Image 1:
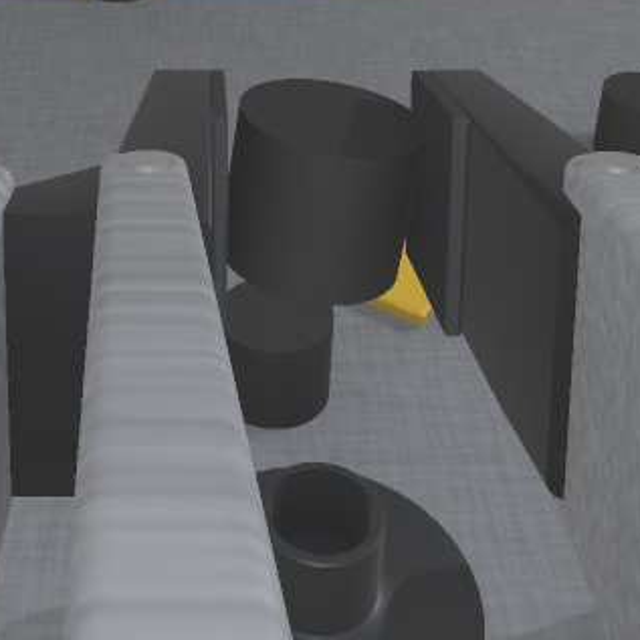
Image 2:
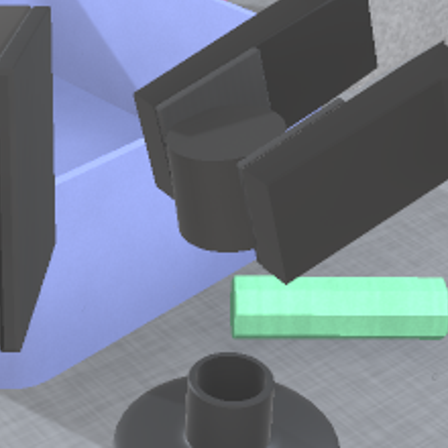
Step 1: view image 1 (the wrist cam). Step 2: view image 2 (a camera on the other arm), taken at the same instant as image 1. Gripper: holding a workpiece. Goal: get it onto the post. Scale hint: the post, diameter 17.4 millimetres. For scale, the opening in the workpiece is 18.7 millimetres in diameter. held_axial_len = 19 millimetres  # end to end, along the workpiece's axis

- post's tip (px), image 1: x=320, y=510
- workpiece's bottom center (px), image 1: x=307, y=255
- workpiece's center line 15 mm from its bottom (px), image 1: x=327, y=145
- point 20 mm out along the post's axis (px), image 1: x=327, y=396
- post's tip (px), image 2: x=231, y=378
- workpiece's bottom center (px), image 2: x=237, y=221
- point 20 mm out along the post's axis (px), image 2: x=236, y=293
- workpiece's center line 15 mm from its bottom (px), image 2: x=228, y=150
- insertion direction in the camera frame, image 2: [-0.05, 0.93, 0.38]
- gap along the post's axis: 39.2 mm
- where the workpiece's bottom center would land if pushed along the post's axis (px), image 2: x=226, y=392
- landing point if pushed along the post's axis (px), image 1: x=295, y=489

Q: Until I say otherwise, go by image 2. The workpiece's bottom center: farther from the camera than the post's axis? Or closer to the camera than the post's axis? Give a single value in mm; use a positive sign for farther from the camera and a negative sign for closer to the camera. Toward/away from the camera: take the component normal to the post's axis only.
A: -4.6

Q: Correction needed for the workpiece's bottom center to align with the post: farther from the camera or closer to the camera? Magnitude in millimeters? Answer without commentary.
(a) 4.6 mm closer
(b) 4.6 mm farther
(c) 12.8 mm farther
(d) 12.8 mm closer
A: b

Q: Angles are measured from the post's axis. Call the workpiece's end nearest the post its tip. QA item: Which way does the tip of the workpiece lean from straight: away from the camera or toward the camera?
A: The tip leans 1.7° toward the camera.

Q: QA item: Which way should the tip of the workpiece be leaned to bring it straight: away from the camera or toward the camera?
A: The tip should be leaned 1.7° away from the camera.

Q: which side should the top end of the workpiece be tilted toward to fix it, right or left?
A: right

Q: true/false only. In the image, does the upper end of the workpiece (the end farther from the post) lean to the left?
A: true

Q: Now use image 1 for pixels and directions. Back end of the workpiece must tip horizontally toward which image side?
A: Left

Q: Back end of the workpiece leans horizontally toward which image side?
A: Right
